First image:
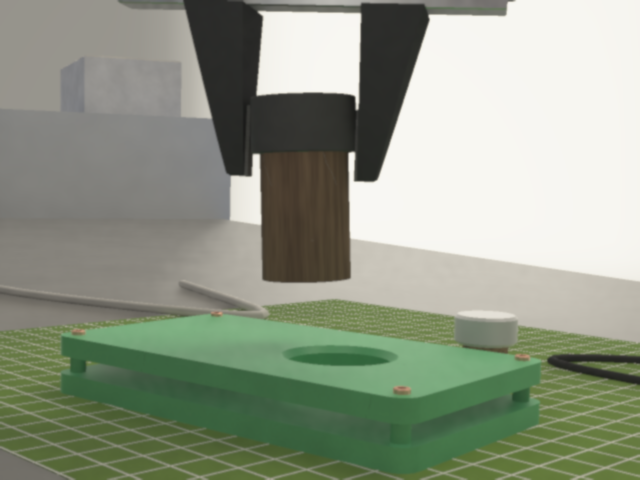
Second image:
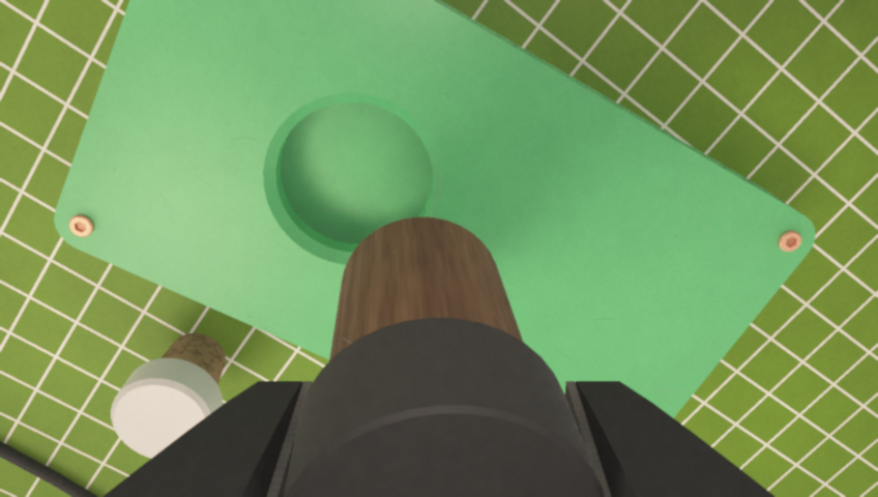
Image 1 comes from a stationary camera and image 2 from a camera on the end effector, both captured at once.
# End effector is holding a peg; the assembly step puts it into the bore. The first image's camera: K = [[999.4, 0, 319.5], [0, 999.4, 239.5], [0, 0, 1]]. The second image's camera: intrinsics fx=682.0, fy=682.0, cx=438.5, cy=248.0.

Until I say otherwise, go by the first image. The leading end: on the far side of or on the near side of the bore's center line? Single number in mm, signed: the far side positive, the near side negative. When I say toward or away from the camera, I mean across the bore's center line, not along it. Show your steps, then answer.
The first image: leading end at [306, 278], bore at [339, 355]
The second image: leading end at [421, 291], bore at [354, 183]
Let g be the gap along the axis, d the offset away from the first image's camera, and s the offset to the right in the first image
s ≈ -10.3 mm
In the first image it looks 22.8 mm out along the axis: 0.98 g + 0.18 d = 22.8
In the second image it looks 14.1 mm out along the axis: 0.32 g + 0.84 d + 0.44 s = 14.1
Solving: g = 20.6 mm, d = 14.3 mm
So: 14.3

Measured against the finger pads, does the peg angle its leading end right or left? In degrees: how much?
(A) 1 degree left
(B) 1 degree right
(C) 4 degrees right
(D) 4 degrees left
C

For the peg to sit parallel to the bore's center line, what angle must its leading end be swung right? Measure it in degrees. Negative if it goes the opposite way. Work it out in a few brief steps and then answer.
Leading end at [306, 278]
50 mm back along its center line: [303, 112]
If it were straight, that would be at [310, 112]
The difference has a component of 6.8 px left
At about 3.34 px/mm, that's 6.8 / 3.34 = 2.0 mm
Its tail end leans asin(2.0 / 50) = 2° that way, so its leading end points right
So: -2

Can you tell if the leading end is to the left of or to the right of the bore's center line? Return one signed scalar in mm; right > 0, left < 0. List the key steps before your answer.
Leading end at [306, 278], bore at [339, 355]
Gap along the axis ≈ 20.6 mm
Pushed straight in, it lands at [305, 345]
Its miss has a component of 34.7 px left
Scale that way ≈ 3.37 px/mm
Offset = 34.7 / 3.37 = 10.3 mm
So: -10.3
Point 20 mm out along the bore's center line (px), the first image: [341, 286]
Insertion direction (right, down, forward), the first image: [-0.02, 1.00, 0.06]
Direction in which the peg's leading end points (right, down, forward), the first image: [0.02, 1.00, 0.06]
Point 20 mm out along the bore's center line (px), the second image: [342, 221]
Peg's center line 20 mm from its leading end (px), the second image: [427, 354]
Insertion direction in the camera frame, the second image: [-0.02, -0.39, 0.92]
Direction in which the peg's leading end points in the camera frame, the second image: [-0.07, -0.39, 0.92]
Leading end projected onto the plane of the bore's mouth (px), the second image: [421, 244]
